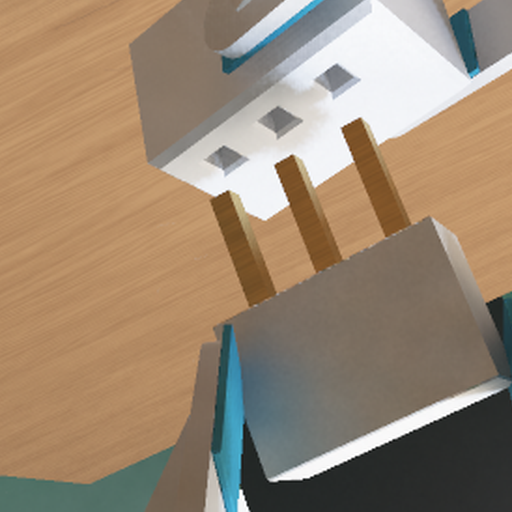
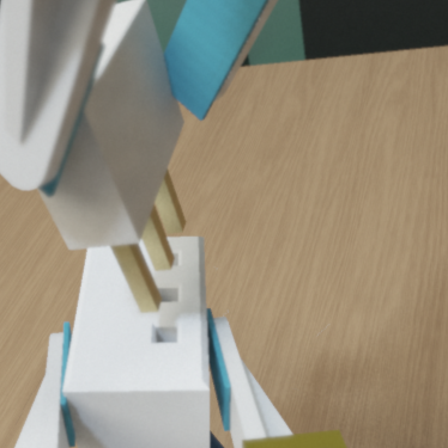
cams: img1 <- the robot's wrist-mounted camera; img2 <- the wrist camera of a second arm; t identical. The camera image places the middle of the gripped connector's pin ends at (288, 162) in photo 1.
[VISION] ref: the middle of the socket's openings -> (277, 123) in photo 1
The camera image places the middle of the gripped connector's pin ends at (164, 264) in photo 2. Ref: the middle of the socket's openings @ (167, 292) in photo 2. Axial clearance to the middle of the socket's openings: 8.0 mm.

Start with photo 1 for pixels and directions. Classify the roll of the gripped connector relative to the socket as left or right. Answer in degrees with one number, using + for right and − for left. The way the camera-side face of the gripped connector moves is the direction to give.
+12
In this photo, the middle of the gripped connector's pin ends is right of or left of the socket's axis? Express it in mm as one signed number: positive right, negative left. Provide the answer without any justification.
+0.2
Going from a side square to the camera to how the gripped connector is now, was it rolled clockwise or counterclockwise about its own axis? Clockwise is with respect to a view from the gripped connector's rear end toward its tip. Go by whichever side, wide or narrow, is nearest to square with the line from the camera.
Counterclockwise
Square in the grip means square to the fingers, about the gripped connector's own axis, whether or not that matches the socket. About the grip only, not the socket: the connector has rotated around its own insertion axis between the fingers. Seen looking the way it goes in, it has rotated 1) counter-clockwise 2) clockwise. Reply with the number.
1
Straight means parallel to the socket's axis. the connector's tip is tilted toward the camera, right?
yes
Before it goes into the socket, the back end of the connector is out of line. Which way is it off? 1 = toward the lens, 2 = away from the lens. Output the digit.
2
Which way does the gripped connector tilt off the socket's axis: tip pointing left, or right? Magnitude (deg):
8° left
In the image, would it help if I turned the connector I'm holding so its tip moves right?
Yes
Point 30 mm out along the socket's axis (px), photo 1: (315, 282)
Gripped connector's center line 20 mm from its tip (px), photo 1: (333, 276)
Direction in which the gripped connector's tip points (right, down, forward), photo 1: [-0.37, -0.90, 0.23]
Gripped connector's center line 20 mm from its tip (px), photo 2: (133, 184)
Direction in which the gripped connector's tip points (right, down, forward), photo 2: [0.31, 0.68, 0.67]
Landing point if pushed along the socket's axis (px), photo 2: (166, 293)
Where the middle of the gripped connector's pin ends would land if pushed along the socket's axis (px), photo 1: (279, 122)
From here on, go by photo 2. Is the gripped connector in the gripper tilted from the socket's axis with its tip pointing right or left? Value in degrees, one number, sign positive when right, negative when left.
+14
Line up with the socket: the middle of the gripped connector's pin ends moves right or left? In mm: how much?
0.1 mm right
